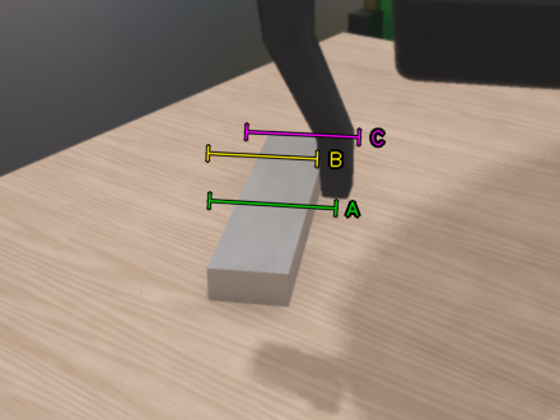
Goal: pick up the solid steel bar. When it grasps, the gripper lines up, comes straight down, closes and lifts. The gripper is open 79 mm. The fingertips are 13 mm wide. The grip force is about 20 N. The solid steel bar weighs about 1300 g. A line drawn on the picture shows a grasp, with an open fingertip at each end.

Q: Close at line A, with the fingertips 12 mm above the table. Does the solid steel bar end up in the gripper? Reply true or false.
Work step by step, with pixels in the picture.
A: Open fingertips: (209, 200) and (335, 208)
Way in: clear.
The fingers overlap it by 9 mm from their tips.
Width at the pads: 42 mm
Once gripped, the pads press on it head-on.
Weight: about 1300 g
Center of mass: (277, 205), 2 mm horizontally from the middle of where it's gripped
The pads can hold that.
Answer: true
